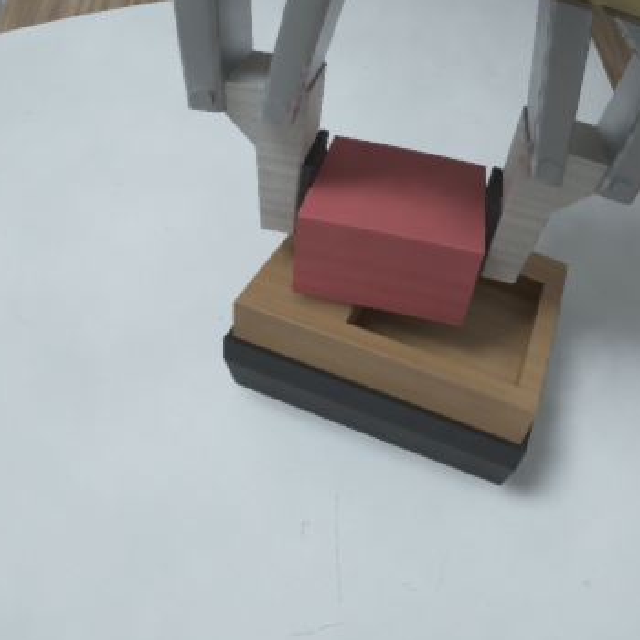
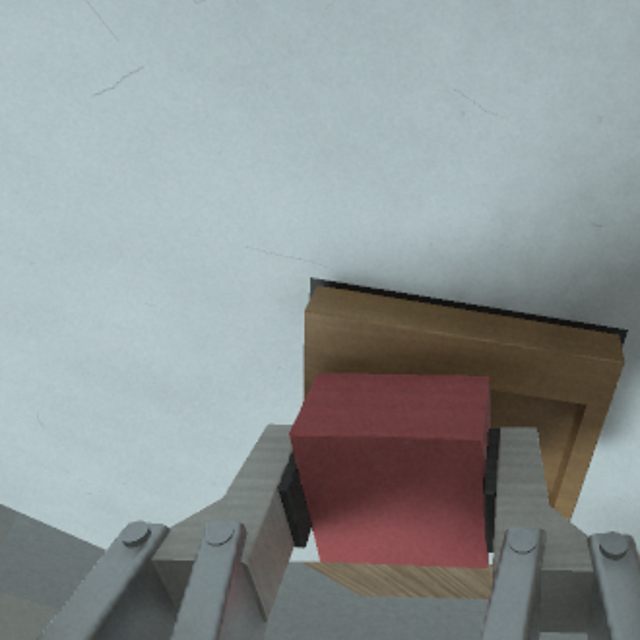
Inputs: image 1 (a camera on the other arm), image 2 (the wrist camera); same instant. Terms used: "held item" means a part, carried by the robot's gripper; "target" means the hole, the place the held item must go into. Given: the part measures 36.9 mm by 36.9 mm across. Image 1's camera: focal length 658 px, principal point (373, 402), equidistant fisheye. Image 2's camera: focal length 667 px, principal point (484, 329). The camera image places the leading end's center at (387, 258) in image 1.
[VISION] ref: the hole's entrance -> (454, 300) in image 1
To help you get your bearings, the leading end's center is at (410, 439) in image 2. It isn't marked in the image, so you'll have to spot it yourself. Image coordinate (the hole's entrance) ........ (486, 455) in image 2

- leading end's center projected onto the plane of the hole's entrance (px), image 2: (412, 432)
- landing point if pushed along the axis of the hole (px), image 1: (386, 266)
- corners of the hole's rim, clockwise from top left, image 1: (400, 231), (544, 283), (518, 387), (345, 322)
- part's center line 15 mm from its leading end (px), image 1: (398, 205)

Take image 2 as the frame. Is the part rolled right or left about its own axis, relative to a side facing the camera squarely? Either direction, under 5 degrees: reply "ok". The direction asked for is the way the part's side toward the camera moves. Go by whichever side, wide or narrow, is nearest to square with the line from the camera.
left

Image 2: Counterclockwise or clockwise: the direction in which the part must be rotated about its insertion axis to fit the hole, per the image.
clockwise

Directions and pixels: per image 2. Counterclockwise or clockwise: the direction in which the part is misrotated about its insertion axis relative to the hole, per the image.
counterclockwise
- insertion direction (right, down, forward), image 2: [0.05, -0.54, 0.84]
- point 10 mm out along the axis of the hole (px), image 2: (484, 486)
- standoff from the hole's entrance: 0.23 cm
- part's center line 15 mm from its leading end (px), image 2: (398, 487)

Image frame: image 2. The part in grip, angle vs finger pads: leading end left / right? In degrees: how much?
1 degree right

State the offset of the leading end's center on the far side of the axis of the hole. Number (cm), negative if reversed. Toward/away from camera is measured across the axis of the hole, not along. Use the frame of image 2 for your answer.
-0.40
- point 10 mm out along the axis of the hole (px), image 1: (465, 267)
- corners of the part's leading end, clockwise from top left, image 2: (318, 372), (489, 375), (493, 499), (342, 494)
